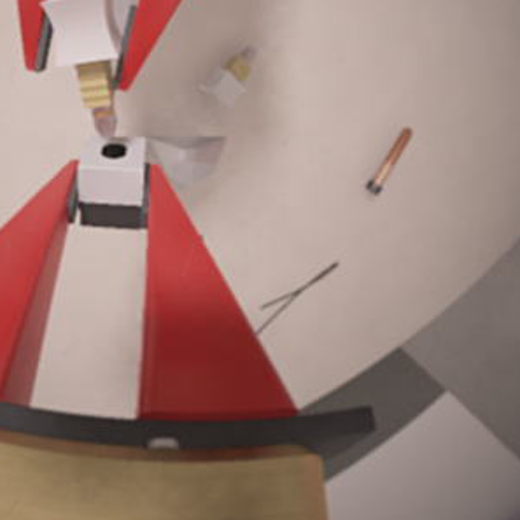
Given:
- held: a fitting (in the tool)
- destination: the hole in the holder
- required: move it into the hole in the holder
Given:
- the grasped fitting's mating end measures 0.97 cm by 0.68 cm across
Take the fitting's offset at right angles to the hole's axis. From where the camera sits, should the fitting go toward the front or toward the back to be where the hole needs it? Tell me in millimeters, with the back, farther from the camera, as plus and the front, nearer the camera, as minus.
+3 mm
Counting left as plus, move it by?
-2 mm
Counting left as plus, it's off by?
2 mm
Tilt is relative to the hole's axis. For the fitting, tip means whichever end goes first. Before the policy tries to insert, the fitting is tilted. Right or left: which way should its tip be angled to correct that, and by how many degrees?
Left, 11.0 degrees
